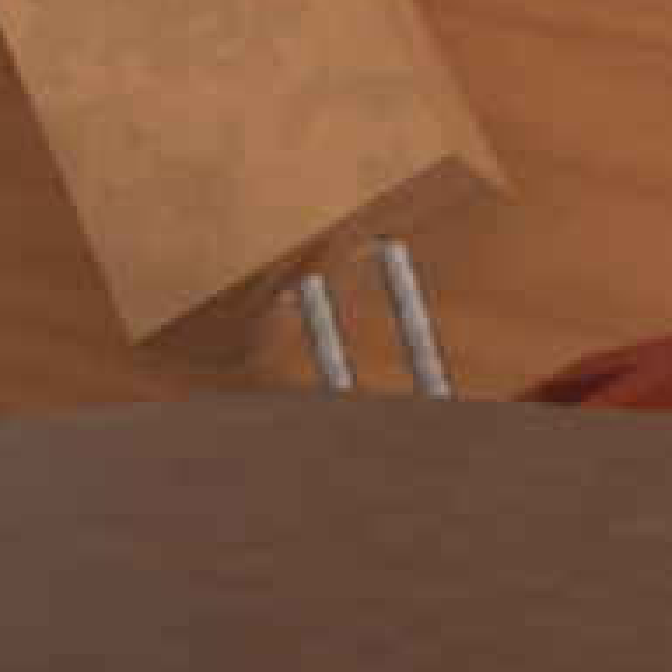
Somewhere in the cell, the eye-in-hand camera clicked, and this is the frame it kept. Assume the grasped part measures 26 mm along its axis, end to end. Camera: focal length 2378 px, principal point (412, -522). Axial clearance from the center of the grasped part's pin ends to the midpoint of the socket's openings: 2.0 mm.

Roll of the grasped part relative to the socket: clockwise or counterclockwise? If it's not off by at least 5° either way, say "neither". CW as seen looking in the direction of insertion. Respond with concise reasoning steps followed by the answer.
Across its tip, its midline runs from (294, 288) to (407, 243)
Matched to the socket, that would run from (294, 288) to (407, 243)
So it's rolled about 0°
Answer: neither
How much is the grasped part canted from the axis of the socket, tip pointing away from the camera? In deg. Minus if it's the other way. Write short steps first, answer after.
If it were straight, the grasped part would be seen about 75° from end-on
It's seen about 78° from end-on
Its tail end leans 78 - 75 = 3° farther from the camera, so its tip points closer to the camera
Answer: -3
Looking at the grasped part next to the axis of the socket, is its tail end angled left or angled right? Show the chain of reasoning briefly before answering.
Tip at (351, 265)
10 mm back along its center line: (431, 531)
If it were straight, that would be at (468, 512)
The difference has a component of 41.9 px left
At about 27.65 px/mm, that's 41.9 / 27.65 = 1.5 mm
Its tail end leans asin(1.5 / 10) = 9° that way, so its tip points right
Answer: Left
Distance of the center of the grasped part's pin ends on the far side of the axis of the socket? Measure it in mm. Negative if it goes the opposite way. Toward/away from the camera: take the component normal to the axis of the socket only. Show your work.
Tip at (351, 265), socket at (333, 268)
Gap along the axis ≈ 2.0 mm
Pushed straight in, it lands at (328, 218)
Its miss has a component of 46.5 px closer to the camera
Scale that way ≈ 6.8 px/mm
Offset = 46.5 / 6.8 = 6.8 mm
Answer: -6.8
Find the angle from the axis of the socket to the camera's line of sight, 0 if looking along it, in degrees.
75
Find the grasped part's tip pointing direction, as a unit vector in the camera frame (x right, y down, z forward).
[-0.31, -0.82, 0.48]
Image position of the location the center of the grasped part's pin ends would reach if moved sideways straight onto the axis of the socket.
(355, 313)
